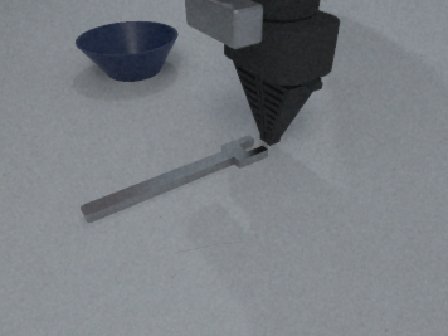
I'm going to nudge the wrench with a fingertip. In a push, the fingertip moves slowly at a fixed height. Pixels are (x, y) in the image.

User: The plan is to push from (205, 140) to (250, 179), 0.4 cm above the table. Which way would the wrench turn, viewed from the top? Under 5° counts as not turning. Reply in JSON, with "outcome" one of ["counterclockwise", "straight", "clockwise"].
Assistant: {"outcome": "clockwise"}
